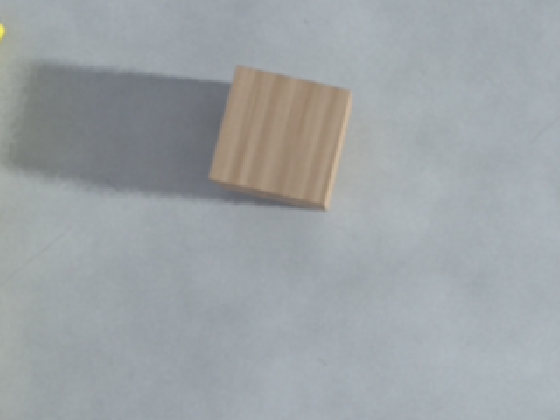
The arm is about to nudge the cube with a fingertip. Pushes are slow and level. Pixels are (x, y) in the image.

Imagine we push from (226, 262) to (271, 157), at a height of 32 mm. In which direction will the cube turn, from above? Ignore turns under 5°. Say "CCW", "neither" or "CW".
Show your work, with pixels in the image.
In the image, it goes mostly up.
The center of mass is at (283, 141). Projected to the push's height, it's at (281, 137).
The push's line passes through the center of mass.
Pushing up, through the center of mass, slides it with almost no turn.
Answer: neither
